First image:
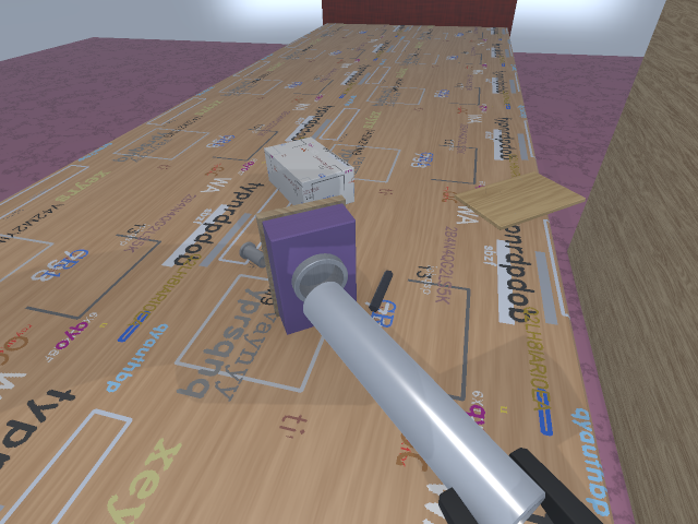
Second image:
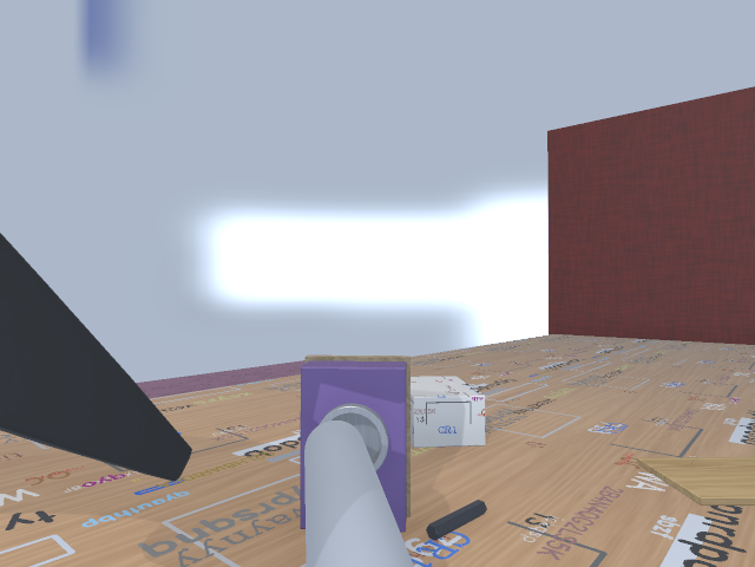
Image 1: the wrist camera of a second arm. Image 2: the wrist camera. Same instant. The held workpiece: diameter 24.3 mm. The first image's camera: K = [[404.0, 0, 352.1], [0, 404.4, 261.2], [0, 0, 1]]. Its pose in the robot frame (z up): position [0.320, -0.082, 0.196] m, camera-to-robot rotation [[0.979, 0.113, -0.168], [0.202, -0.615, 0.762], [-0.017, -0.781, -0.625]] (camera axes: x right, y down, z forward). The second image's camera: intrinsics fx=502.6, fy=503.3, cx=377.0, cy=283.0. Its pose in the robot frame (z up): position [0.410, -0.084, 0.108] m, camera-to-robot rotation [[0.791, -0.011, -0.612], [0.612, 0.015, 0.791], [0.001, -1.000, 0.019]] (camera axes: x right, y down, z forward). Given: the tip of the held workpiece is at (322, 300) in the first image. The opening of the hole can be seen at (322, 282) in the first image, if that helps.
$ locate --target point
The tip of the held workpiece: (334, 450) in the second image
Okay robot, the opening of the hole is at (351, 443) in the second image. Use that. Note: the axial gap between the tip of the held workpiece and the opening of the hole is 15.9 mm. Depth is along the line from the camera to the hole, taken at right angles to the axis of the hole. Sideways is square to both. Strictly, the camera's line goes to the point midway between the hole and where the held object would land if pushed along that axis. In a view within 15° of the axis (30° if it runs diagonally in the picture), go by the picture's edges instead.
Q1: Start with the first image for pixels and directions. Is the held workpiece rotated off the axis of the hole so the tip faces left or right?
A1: Left
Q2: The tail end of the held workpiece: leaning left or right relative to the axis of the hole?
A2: Right
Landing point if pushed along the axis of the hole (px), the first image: (313, 282)
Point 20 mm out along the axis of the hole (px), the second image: (345, 458)
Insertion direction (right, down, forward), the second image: [0.06, 0.02, 1.00]
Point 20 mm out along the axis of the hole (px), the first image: (334, 305)
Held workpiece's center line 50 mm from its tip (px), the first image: (380, 363)
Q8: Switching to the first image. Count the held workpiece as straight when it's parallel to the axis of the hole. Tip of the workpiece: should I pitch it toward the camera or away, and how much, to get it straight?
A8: Away, 4°
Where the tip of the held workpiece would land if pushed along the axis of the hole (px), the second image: (340, 438)
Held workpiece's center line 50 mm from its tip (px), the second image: (345, 502)
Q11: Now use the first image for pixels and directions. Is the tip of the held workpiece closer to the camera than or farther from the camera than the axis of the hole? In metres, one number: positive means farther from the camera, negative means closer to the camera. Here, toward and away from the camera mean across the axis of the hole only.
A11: -0.003
